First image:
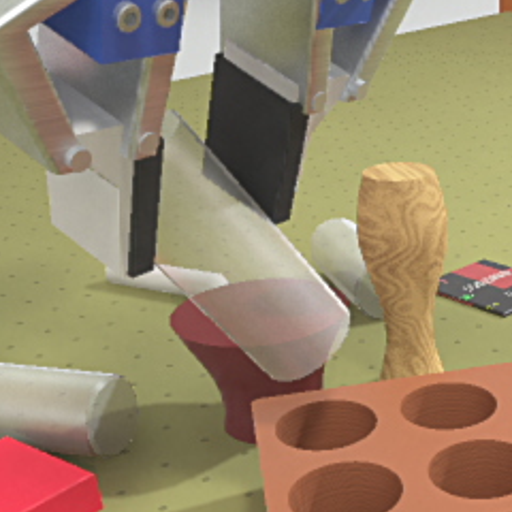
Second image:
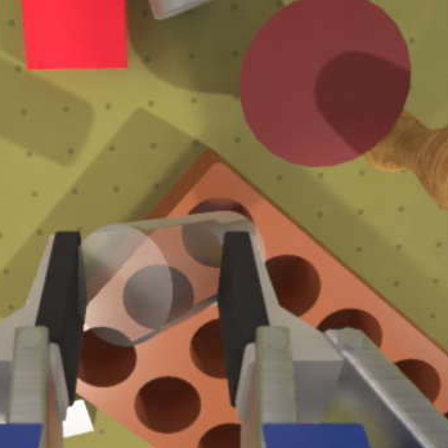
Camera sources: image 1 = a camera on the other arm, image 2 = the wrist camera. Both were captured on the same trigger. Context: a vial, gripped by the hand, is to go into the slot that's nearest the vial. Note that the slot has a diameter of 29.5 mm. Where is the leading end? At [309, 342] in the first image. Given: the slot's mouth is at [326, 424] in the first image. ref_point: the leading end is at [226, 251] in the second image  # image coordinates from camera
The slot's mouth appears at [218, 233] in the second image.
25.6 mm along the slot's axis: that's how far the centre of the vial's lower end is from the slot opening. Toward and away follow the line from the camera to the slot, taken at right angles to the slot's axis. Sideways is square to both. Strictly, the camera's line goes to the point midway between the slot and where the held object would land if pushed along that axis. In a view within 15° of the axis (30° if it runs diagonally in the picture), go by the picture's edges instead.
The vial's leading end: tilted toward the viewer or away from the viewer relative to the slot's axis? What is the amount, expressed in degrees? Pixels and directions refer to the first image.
13° away
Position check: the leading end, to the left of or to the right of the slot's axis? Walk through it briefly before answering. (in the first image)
Leading end at [309, 342], slot at [326, 424]
Gap along the axis ≈ 25.6 mm
Pushed straight in, it lands at [319, 422]
Its miss has a component of 6.5 px to the left
Scale that way ≈ 3.5 px/mm
Offset = 6.5 / 3.5 = 1.9 mm
So: Left
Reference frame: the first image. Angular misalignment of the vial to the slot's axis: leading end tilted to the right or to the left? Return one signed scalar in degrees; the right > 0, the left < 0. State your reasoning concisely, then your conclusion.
Leading end at [309, 342]
50 mm back along its center line: [184, 210]
If it were straight, that would be at [285, 160]
The difference has a component of 105.9 px to the left
At about 4.23 px/mm, that's 105.9 / 4.23 = 25.0 mm
Its rear end leans asin(25.0 / 50) = 30° that way, so its leading end points to the right
So: 30
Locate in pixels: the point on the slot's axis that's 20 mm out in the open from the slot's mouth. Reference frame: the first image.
[318, 362]
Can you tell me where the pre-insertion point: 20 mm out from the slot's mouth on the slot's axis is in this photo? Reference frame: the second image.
[225, 251]
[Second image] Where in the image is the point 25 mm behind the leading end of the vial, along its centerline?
[196, 260]
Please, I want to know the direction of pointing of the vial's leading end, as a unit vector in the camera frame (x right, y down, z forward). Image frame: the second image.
[0.50, -0.02, 0.87]
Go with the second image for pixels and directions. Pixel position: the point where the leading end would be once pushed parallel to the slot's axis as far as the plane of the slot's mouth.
[217, 227]
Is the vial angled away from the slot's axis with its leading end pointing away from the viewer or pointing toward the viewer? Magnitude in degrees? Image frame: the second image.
24° away
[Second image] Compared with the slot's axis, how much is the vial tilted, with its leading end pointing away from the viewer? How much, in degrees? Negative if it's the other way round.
24
